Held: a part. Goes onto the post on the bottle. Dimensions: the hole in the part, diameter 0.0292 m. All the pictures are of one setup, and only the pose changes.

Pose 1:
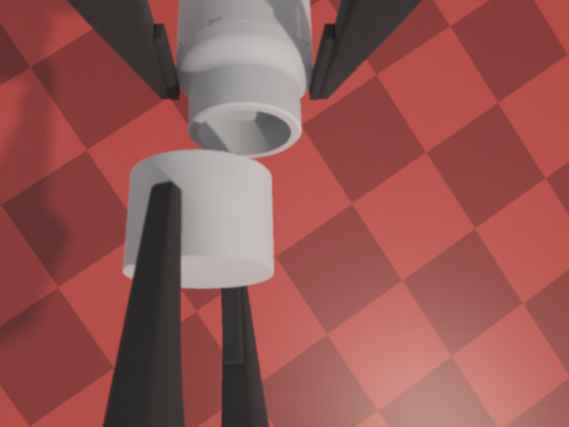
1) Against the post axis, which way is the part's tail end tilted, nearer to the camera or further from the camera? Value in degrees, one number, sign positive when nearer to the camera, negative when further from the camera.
-1.6
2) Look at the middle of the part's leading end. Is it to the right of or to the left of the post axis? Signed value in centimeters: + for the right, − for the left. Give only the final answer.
-0.99
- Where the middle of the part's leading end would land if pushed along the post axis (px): [203, 133]
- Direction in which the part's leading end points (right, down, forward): [0.00, -0.93, 0.36]

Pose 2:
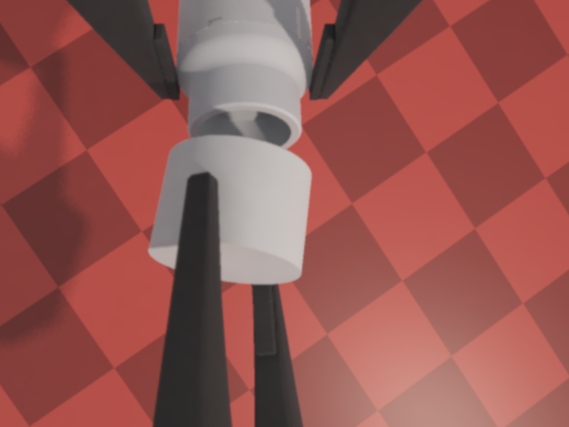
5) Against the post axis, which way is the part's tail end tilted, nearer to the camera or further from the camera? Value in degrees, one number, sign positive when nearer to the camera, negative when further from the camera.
-0.7
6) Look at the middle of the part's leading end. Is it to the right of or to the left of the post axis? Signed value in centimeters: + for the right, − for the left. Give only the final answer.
-0.11
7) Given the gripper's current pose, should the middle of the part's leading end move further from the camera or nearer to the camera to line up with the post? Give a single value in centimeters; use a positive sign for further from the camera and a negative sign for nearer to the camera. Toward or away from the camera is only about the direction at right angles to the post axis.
0.38
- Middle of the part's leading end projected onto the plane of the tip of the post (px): [240, 126]
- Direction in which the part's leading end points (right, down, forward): [0.14, -0.92, 0.37]

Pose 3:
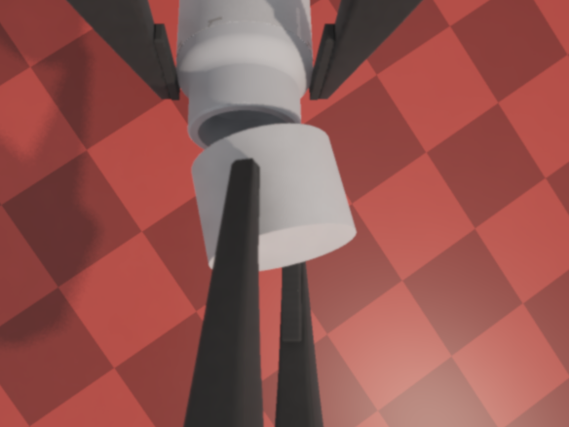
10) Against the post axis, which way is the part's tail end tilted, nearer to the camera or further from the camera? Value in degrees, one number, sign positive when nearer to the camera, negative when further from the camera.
-1.6
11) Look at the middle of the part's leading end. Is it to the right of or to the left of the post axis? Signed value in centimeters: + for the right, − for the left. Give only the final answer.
0.37
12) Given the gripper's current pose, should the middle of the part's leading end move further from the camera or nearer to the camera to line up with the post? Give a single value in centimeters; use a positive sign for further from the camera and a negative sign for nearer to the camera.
0.25
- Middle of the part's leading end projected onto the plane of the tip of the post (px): [260, 129]
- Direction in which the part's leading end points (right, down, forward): [-0.20, -0.91, 0.36]

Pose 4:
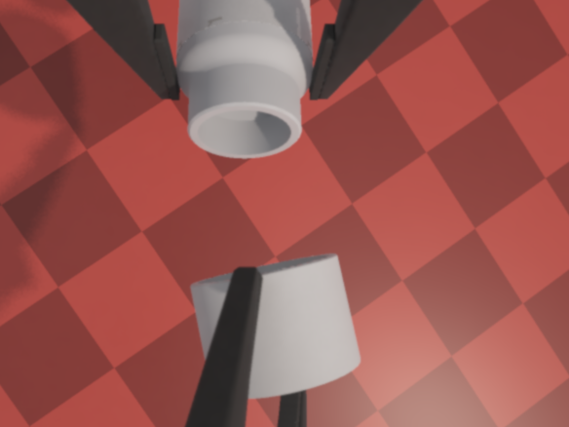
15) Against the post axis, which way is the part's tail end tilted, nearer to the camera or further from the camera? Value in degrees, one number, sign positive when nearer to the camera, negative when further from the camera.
-17.3
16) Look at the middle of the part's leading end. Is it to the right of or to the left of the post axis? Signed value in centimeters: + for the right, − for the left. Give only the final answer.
0.41
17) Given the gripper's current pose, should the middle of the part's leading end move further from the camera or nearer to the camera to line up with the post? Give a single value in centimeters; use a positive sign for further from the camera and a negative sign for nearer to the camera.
-0.04
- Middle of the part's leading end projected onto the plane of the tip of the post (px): [261, 135]
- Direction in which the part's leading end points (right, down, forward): [-0.21, -0.97, 0.10]
